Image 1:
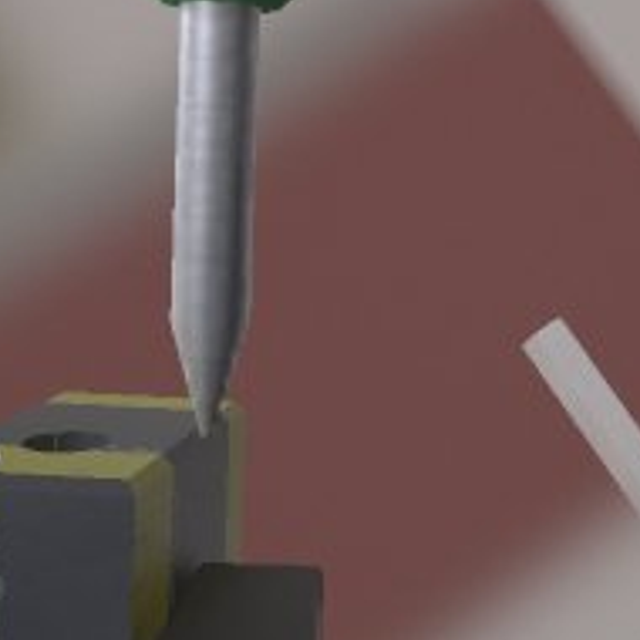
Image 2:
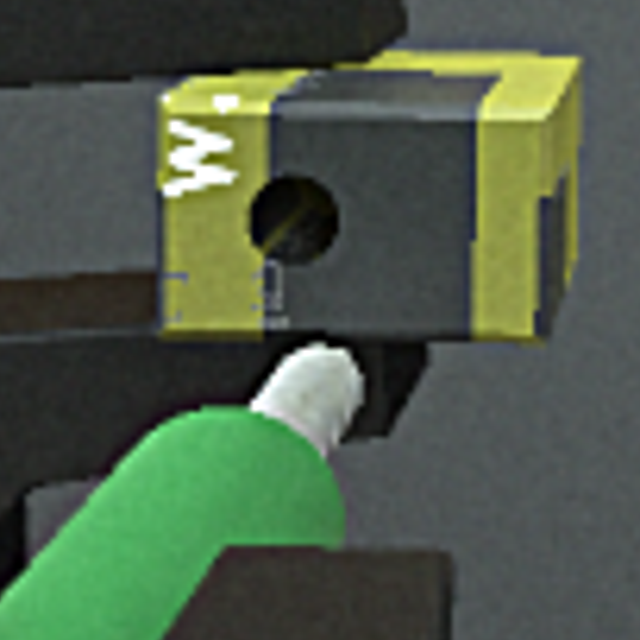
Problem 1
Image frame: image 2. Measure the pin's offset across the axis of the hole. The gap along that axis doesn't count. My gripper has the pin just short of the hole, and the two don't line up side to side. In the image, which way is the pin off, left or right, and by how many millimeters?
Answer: Right, 3.2 mm
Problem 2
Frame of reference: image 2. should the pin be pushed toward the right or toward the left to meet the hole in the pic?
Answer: toward the left
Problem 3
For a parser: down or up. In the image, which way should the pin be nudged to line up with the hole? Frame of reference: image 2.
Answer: up
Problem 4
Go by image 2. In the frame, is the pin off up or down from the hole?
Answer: down
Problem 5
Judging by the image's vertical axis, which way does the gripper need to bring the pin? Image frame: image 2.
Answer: Up
